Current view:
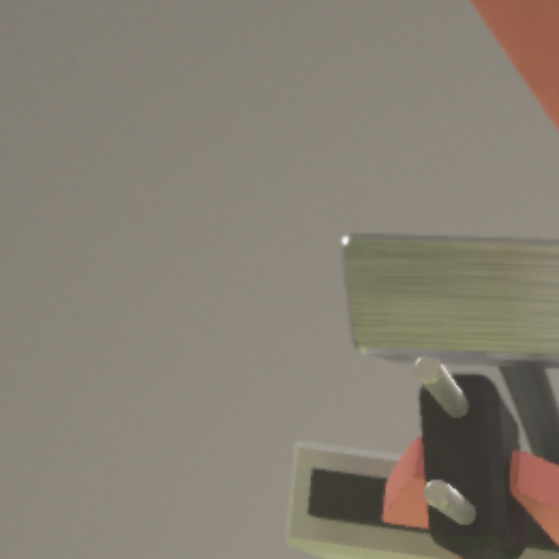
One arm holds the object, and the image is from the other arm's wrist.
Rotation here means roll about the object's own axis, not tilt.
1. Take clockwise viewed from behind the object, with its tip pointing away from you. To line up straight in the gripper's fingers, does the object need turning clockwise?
No

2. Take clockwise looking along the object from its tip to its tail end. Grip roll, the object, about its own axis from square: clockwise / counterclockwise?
Counterclockwise

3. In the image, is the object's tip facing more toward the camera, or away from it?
Toward

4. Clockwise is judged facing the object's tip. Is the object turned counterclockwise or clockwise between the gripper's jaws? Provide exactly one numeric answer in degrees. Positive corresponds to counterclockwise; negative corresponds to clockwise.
10
